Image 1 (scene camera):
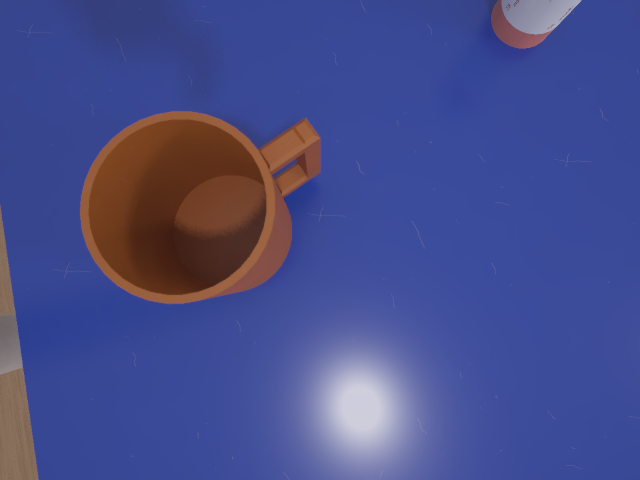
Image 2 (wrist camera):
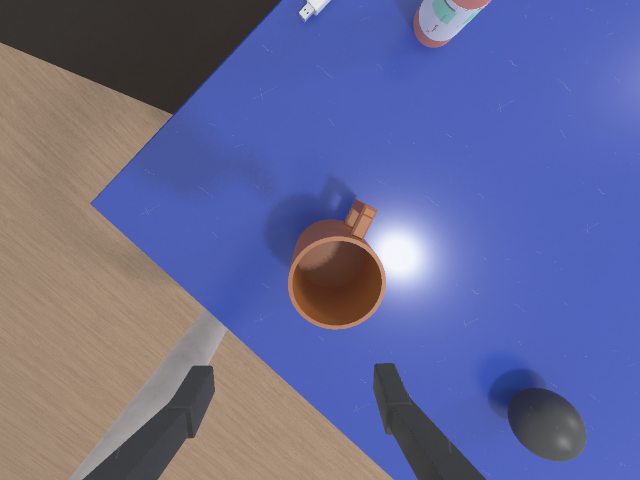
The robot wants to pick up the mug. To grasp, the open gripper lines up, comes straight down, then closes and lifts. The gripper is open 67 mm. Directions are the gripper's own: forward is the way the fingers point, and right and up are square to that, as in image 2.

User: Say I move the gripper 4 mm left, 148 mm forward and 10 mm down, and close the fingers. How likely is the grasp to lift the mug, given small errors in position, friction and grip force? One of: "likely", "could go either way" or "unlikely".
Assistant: likely
